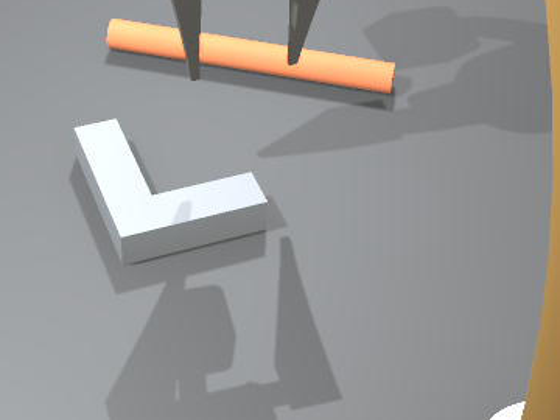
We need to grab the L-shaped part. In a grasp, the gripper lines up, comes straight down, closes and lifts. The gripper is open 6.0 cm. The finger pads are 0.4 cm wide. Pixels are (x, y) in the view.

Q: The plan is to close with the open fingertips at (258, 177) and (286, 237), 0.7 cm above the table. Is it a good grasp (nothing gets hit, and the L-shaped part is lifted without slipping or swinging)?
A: No.
